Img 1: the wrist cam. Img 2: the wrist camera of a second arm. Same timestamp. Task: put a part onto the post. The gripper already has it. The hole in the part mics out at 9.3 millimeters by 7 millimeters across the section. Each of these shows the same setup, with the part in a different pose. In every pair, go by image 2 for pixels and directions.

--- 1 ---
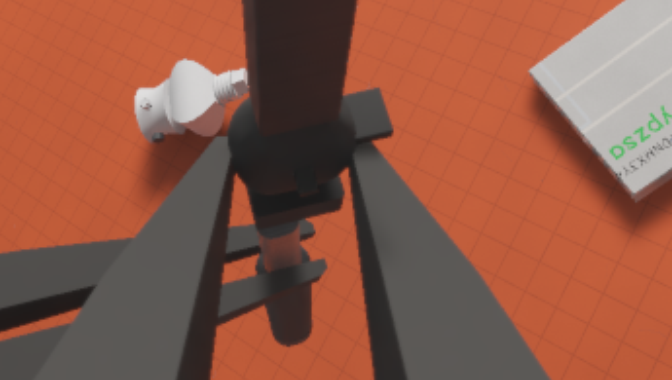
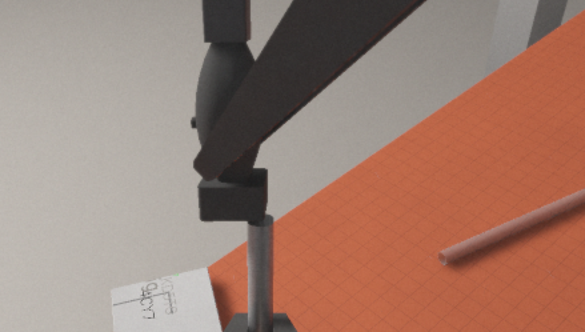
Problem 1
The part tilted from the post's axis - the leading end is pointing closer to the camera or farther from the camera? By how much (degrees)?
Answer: Closer, 3 deg

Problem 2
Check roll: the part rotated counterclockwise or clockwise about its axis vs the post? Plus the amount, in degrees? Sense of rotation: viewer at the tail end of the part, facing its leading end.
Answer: Clockwise, 4 deg

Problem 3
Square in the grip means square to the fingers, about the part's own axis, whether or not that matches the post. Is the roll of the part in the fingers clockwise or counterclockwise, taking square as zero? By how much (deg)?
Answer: Counterclockwise, 14 deg

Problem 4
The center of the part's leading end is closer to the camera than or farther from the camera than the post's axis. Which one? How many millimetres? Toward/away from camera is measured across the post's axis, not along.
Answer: Farther, 4.8 mm
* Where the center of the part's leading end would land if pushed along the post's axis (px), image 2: [235, 213]
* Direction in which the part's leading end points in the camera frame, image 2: [0.02, 0.92, 0.39]
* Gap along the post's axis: 0.7 mm

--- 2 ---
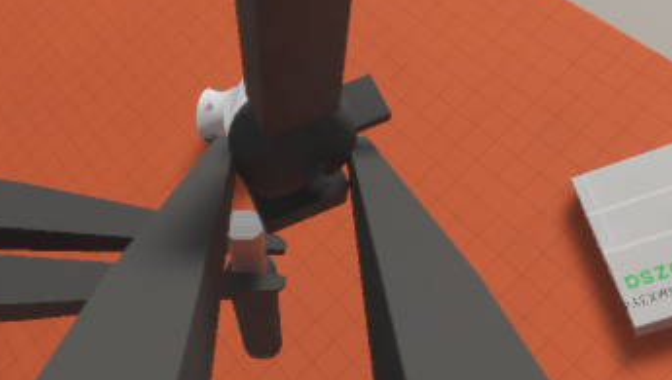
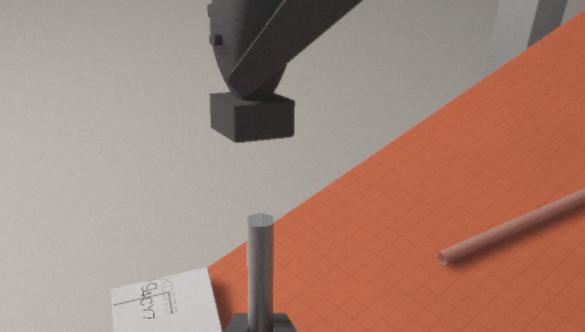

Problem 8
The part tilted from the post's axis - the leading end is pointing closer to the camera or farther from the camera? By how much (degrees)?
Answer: 0 deg

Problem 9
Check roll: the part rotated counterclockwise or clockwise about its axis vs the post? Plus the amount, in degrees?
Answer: Counterclockwise, 24 deg

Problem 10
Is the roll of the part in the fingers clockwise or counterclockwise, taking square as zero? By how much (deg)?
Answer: Counterclockwise, 24 deg

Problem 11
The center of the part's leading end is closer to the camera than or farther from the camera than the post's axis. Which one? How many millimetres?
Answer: Farther, 10.7 mm
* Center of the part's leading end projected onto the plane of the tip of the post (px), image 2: [251, 204]
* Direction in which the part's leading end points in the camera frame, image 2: [0.00, 0.90, 0.43]
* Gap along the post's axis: 18.1 mm

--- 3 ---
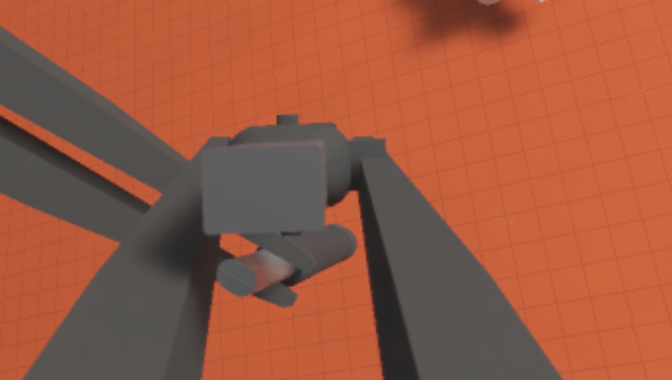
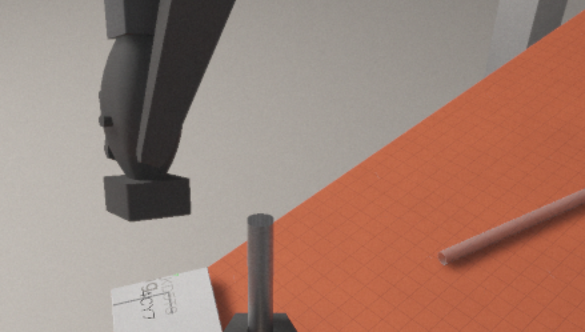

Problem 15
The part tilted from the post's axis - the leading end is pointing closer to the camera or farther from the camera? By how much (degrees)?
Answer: Closer, 10 deg

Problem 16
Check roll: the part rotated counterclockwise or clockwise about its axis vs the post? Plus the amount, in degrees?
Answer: Counterclockwise, 32 deg

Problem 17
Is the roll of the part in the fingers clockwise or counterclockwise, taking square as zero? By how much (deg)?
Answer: Counterclockwise, 3 deg
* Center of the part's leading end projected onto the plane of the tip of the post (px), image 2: [148, 220]
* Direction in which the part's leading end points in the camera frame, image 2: [0.02, 0.96, 0.27]
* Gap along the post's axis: 2.0 mm

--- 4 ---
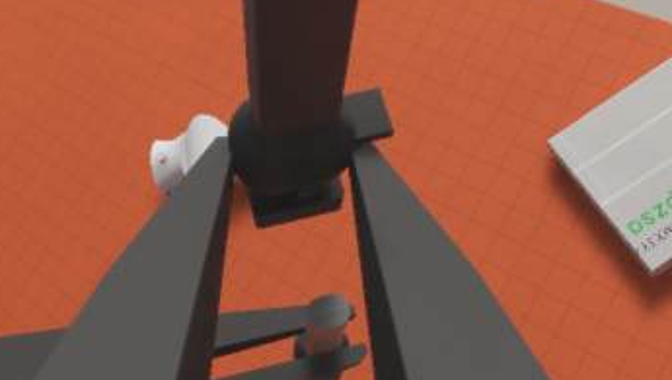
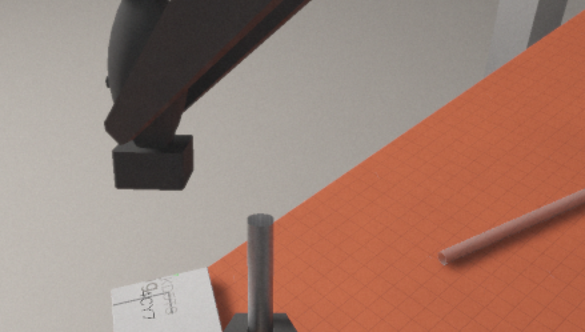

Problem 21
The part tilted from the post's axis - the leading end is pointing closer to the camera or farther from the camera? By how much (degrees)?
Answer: 0 deg

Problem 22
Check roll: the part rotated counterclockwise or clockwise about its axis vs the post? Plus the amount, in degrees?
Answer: Clockwise, 2 deg

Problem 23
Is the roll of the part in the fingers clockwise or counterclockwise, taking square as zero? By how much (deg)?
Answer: Counterclockwise, 14 deg
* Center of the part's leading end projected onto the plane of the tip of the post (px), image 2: [159, 221]
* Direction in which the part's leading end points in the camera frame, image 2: [-0.02, 0.91, 0.42]
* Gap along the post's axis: 10.3 mm

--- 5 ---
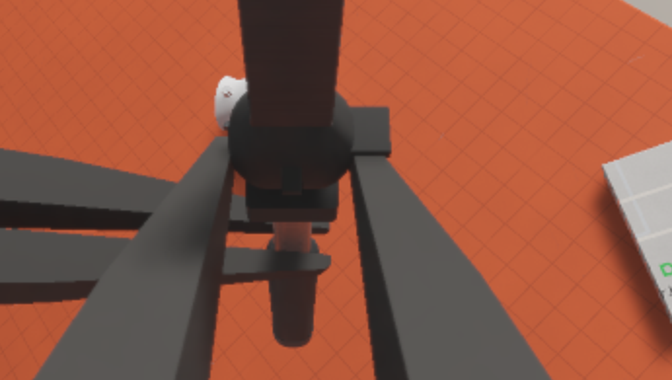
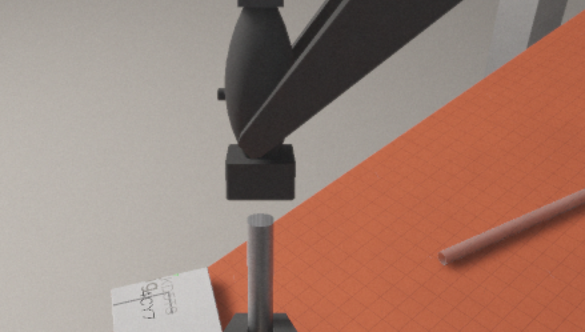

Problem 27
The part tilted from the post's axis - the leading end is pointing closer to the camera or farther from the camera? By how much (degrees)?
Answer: 0 deg

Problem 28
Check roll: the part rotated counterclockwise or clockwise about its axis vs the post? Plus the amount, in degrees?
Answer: 0 deg

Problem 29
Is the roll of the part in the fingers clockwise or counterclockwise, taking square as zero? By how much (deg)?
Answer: 0 deg

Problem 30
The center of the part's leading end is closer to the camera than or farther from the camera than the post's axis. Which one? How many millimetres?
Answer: 0.0 mm
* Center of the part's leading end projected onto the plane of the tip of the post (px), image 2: [260, 219]
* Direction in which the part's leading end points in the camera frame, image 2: [0.00, 0.90, 0.43]
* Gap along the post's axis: 7.7 mm

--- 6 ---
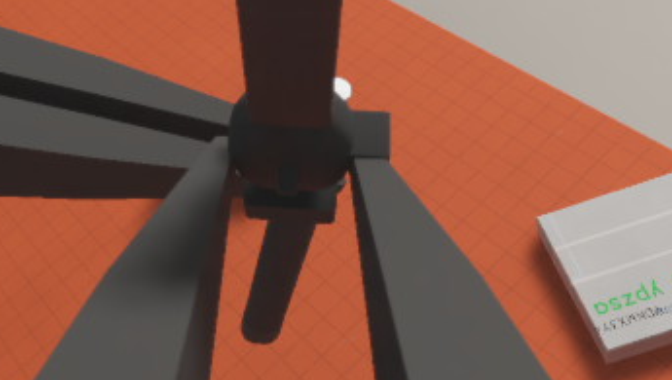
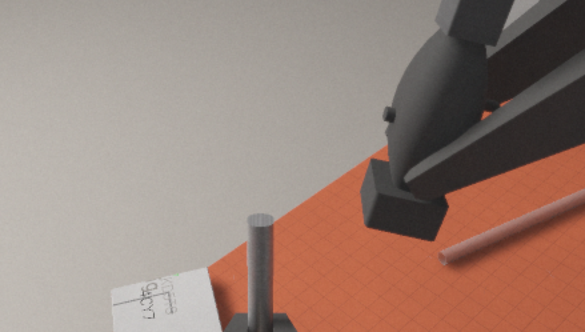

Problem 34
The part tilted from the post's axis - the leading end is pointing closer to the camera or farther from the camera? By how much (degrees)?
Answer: Farther, 7 deg

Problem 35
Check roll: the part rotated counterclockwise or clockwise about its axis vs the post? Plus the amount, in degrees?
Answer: Clockwise, 4 deg

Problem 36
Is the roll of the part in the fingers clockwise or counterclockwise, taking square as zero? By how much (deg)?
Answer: Clockwise, 4 deg

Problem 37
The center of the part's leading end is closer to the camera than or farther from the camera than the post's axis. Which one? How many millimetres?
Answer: Closer, 6.9 mm
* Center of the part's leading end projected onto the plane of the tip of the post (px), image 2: [392, 236]
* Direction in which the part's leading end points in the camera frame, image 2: [-0.20, 0.81, 0.55]
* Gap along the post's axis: 5.0 mm
